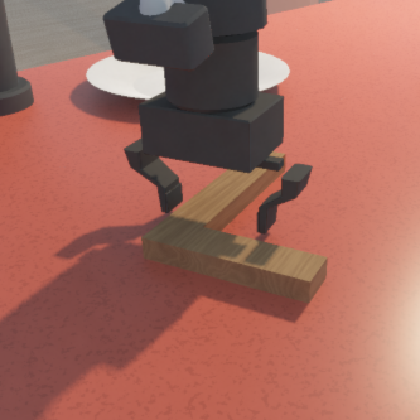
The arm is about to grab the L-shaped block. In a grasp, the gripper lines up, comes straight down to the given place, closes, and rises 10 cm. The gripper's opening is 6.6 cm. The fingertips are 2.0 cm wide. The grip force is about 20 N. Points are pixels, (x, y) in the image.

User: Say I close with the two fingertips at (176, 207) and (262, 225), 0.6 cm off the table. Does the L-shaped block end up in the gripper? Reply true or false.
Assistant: true
